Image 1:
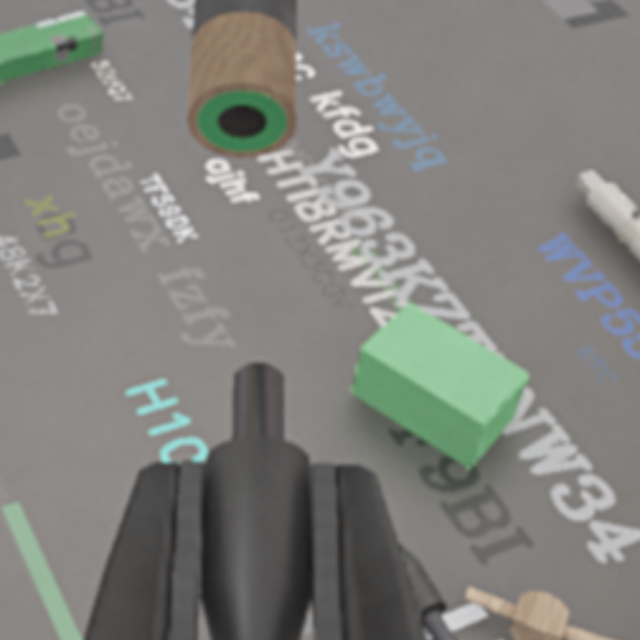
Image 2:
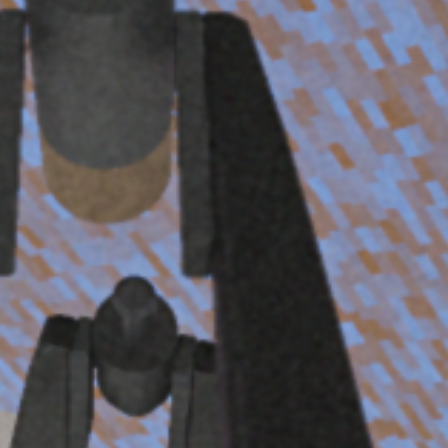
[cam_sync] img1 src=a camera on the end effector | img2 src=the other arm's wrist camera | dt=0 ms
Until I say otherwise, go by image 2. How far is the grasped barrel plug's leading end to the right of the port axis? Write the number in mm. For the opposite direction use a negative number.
+2.5
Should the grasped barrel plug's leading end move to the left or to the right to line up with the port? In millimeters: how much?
left, 2.5 mm
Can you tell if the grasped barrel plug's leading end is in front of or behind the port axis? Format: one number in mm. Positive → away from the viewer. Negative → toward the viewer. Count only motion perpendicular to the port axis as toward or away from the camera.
+0.3
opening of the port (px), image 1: [242, 121]
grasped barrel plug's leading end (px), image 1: [258, 371]
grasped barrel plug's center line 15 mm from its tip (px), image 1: [257, 497]
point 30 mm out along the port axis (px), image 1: [237, 325]
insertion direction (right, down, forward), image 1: [0.02, -0.80, 0.60]
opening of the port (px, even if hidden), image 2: [107, 162]
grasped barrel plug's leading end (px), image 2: [134, 294]
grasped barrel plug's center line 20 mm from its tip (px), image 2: [135, 355]
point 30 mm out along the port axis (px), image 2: [112, 279]
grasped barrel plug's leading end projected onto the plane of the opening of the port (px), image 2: [131, 159]
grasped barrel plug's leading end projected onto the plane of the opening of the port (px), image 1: [262, 126]
